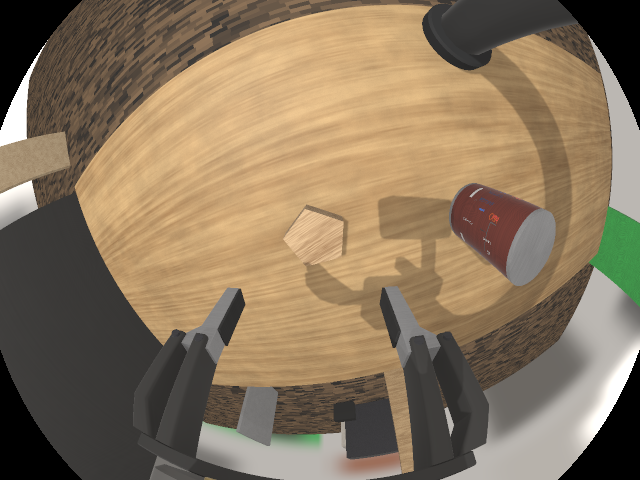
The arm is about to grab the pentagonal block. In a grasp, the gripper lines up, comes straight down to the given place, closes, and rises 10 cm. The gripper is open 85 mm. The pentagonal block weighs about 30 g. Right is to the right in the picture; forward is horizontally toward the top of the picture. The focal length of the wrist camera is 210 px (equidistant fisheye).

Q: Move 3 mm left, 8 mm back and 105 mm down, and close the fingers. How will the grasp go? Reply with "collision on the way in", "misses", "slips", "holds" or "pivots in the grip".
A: holds

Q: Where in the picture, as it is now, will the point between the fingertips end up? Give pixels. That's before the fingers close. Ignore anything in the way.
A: (313, 238)

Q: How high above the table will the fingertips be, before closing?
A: 12 mm

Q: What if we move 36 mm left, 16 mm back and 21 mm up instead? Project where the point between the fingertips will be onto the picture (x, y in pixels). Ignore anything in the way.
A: (247, 337)

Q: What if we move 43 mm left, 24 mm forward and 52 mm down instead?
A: (259, 228)

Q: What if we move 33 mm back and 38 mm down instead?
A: (313, 299)

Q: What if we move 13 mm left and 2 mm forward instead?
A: (288, 294)

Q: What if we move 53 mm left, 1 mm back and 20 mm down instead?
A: (237, 277)

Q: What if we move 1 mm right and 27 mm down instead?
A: (314, 273)

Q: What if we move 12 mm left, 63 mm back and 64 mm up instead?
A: (289, 432)
